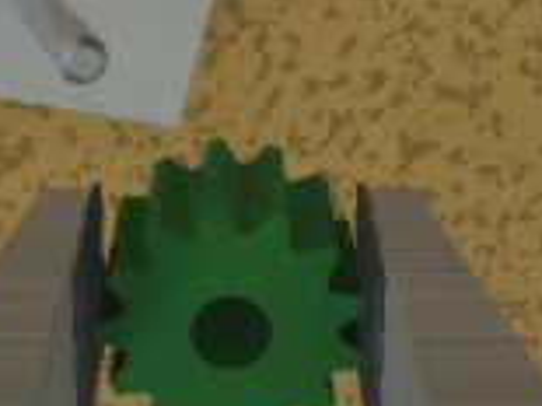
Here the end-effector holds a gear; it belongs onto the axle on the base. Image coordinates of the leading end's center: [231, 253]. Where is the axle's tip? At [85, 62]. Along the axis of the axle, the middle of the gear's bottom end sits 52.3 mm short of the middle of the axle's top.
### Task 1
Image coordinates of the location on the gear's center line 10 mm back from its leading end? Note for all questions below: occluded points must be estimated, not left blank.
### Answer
[231, 302]
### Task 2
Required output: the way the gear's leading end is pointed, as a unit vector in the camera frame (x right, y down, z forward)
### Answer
[-0.01, -0.36, 0.93]
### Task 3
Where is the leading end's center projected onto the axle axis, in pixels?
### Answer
[218, 234]
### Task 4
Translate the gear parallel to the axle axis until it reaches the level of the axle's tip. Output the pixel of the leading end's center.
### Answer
[95, 78]
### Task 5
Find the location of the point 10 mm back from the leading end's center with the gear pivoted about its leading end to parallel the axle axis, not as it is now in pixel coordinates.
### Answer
[267, 300]
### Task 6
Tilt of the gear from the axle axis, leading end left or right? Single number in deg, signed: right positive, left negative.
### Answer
18
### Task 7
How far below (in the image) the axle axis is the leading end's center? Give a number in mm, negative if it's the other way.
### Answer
2
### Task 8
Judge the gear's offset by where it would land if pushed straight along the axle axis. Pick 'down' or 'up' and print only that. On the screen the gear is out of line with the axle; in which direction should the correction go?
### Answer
up
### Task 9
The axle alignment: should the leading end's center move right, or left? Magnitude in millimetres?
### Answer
1 mm left
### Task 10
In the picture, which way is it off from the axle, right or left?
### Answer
right
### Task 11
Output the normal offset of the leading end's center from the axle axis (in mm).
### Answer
2
